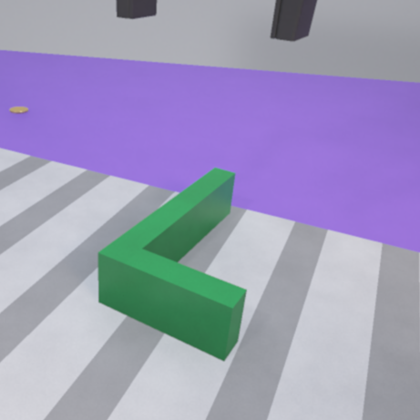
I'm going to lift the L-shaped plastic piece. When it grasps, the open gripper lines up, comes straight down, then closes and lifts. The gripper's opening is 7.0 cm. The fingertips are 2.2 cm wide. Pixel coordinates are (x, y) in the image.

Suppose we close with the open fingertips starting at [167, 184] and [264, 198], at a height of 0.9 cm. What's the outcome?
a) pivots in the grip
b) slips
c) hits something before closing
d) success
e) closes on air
b
